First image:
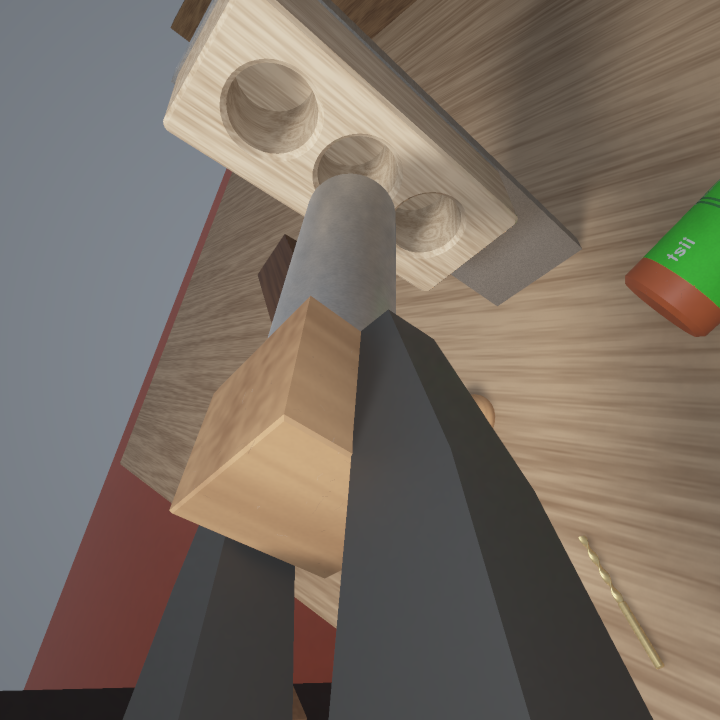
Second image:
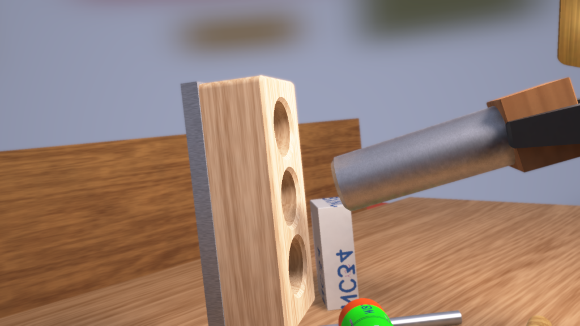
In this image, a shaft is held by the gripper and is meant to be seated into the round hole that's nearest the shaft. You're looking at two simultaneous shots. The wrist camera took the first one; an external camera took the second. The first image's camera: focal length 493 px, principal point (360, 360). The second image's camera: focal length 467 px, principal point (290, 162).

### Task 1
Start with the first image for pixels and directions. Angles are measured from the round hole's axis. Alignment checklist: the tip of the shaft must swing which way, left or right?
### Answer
left
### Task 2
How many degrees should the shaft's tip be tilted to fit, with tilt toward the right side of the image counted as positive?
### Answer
-6°
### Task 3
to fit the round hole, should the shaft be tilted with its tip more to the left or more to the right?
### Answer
left
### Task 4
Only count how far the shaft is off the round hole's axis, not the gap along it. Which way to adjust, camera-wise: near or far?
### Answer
Far.
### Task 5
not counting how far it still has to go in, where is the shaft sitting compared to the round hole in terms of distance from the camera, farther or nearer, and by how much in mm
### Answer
nearer, 3.6 mm
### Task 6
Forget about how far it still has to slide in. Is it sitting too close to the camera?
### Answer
Yes
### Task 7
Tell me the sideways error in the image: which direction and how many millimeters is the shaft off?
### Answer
Left, 3.4 mm
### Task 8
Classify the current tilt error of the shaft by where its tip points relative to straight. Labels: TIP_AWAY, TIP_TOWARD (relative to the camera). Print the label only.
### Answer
TIP_AWAY
